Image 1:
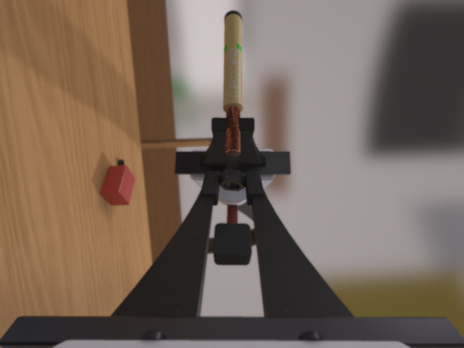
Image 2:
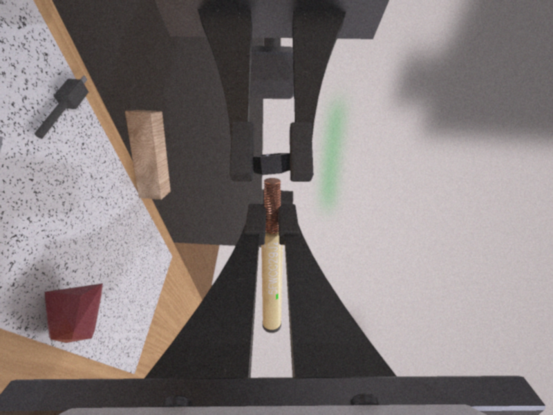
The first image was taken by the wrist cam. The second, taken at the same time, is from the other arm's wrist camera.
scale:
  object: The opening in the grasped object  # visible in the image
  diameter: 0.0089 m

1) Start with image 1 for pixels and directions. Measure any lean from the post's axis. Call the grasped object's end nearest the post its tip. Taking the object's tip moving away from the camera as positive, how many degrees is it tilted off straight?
10°

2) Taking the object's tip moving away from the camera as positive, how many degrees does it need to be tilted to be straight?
-10°

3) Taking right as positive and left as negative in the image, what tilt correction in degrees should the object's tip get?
-6°

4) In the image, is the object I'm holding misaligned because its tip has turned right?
Yes

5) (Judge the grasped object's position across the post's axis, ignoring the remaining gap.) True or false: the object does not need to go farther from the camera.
True
